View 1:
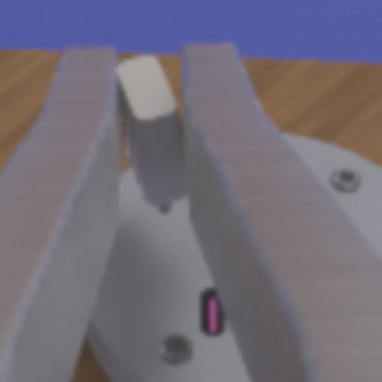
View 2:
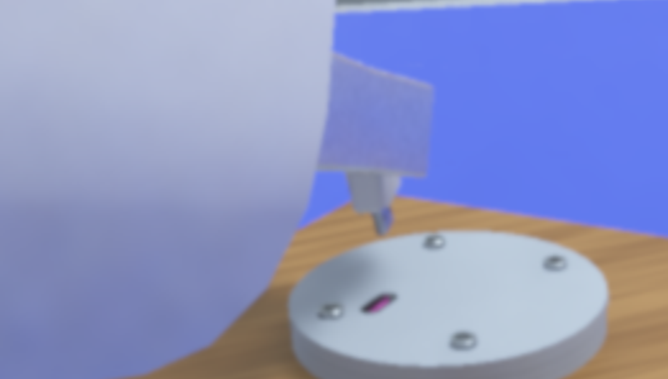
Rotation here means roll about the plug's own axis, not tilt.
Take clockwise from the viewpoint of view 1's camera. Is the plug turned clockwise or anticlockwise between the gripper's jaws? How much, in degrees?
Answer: anticlockwise, 16°
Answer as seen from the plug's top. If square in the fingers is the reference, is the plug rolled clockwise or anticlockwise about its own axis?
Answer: anticlockwise
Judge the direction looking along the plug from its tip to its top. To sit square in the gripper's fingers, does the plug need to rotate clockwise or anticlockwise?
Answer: anticlockwise
